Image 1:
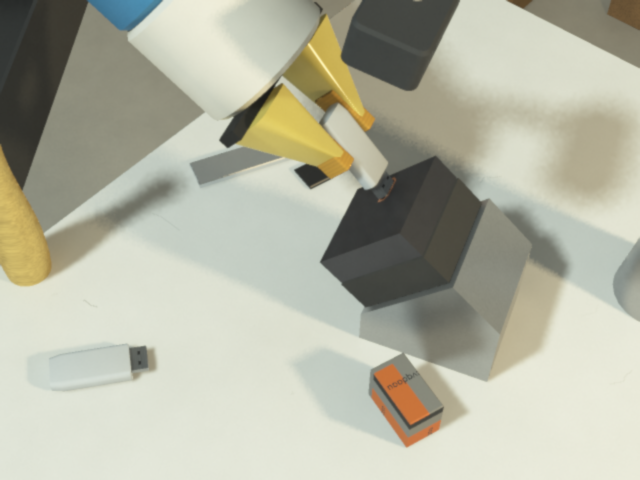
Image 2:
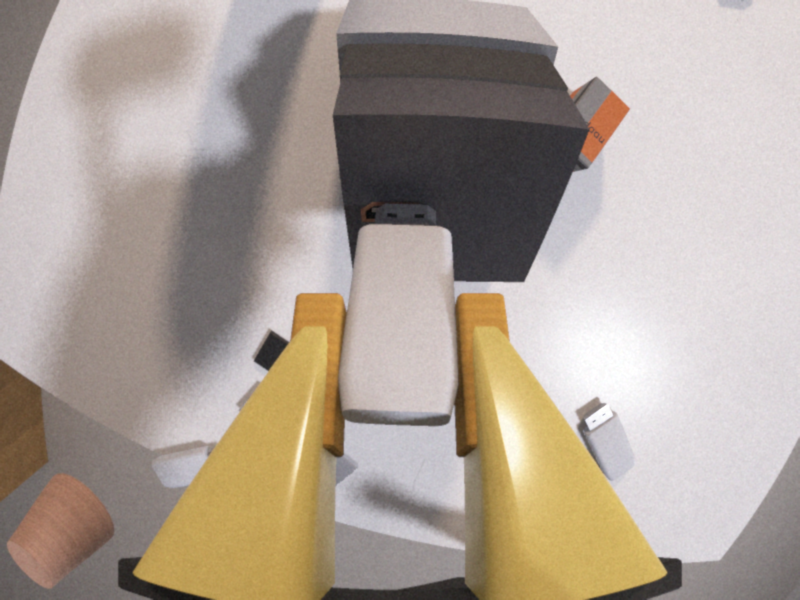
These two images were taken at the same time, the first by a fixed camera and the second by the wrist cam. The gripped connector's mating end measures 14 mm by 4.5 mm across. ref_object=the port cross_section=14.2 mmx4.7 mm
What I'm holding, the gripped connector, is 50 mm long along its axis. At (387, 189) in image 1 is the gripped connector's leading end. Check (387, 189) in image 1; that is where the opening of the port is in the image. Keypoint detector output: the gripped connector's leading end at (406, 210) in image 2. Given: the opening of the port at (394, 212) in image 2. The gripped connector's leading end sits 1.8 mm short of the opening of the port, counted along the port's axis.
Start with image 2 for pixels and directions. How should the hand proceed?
Swing the gripped connector's back end 2° right and 5° away from the camera, pivoting on its tip. Shift the gripped connector 2.7 mm left and 2.5 mm away from the camera. Then slide it straight in.
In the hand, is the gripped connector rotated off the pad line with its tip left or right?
right
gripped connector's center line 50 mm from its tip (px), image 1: (327, 115)
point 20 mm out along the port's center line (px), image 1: (361, 162)
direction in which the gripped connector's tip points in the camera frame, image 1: [0.60, 0.69, 0.40]
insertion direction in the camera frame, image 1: [0.68, 0.64, 0.36]
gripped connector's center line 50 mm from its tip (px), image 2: (396, 417)
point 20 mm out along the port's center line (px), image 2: (393, 280)
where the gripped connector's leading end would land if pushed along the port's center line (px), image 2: (406, 205)
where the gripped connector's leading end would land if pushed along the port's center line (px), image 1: (389, 191)
